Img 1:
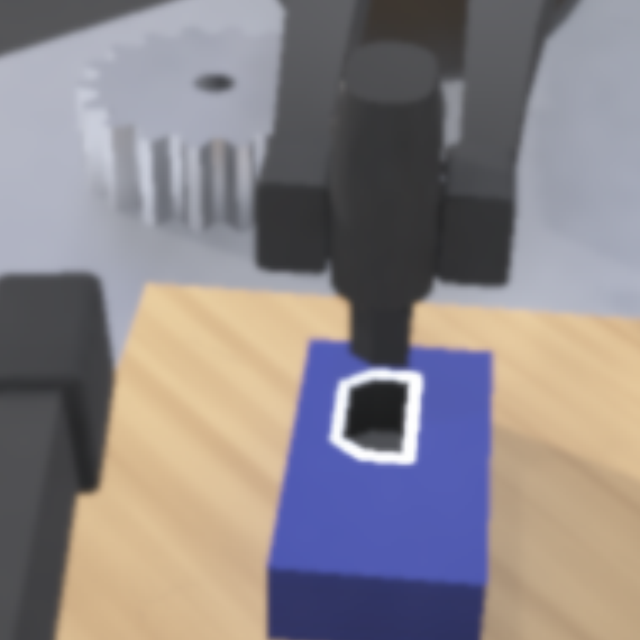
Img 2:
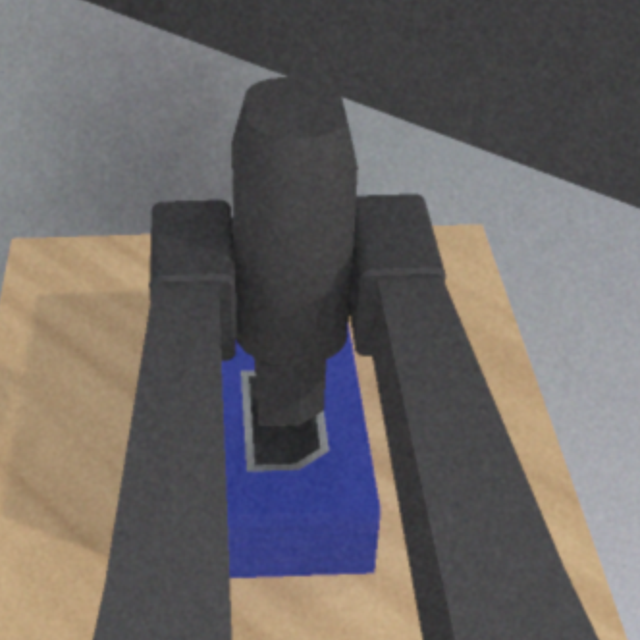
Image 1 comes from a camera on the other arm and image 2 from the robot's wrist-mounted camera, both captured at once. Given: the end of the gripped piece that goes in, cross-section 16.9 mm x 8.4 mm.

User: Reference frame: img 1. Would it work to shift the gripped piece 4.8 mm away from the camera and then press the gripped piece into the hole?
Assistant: No. That move goes the wrong way. Tilt the gripped piece's top 3 degrees away from the camera, pivoting on its tip. Move the gripped piece 4.8 mm towards the camera. Then push it straight in.
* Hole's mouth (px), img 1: [376, 414]
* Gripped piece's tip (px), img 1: [381, 329]
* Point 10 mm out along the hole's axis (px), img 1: [379, 356]
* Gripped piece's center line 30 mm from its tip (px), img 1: [388, 140]
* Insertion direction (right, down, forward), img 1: [-0.04, 0.79, 0.61]
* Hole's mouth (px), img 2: [284, 417]
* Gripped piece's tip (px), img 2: [287, 383]
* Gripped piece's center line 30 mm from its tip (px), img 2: [292, 182]
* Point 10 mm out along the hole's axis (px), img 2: [285, 364]
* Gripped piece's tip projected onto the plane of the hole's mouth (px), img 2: [286, 442]
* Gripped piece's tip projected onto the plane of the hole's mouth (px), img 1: [378, 393]

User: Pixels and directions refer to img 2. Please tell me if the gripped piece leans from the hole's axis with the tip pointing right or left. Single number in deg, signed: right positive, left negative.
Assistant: 0
